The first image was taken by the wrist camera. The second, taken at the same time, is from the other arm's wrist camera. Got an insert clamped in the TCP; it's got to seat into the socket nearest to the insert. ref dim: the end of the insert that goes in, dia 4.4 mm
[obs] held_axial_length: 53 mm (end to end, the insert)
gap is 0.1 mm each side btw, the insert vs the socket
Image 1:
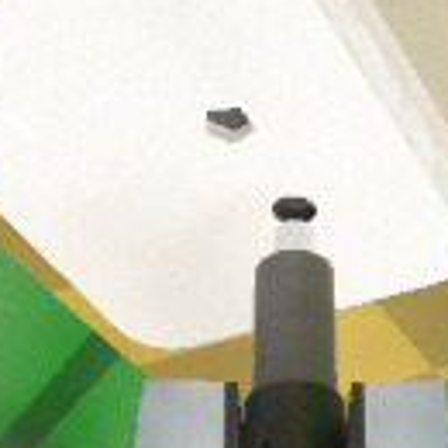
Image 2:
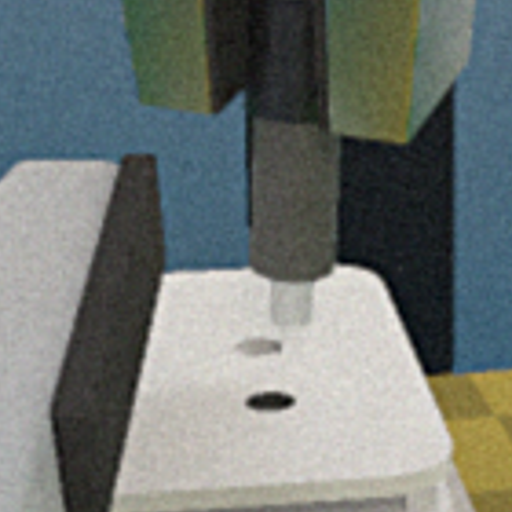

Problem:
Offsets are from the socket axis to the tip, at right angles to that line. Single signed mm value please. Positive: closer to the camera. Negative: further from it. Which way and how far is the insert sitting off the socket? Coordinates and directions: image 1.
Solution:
5
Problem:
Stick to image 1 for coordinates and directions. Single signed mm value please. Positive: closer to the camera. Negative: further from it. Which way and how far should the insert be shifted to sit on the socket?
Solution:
-5
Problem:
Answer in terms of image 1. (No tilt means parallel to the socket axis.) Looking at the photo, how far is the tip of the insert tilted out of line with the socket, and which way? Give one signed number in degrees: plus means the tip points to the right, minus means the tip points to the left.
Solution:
-3.3°
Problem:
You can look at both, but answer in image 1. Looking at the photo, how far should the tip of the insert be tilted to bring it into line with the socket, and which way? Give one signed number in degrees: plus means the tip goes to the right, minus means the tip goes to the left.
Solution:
3.3°
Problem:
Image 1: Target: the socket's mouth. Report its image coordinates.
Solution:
[294, 210]
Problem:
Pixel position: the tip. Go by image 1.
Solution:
[294, 232]
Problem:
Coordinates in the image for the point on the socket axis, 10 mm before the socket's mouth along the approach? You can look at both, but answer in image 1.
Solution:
[289, 280]
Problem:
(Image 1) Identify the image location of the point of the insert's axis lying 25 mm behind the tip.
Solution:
[294, 434]
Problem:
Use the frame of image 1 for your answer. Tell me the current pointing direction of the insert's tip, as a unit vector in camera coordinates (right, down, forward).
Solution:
[0.00, -0.74, 0.67]
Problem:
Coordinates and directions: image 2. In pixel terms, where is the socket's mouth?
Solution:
[270, 401]
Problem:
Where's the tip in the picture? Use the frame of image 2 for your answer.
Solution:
[290, 320]
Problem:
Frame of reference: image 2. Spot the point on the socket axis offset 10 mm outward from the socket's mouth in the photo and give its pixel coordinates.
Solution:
[268, 307]
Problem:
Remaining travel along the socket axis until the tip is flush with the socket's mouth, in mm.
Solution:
7 mm
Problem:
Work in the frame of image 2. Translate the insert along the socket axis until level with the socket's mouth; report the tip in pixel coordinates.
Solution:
[292, 385]
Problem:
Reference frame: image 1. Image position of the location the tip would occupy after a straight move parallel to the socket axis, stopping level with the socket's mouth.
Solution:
[298, 183]
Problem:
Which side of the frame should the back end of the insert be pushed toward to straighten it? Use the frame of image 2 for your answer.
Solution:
Left
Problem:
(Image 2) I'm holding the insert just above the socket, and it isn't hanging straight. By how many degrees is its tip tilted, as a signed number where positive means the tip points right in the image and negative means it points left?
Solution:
-3.1°
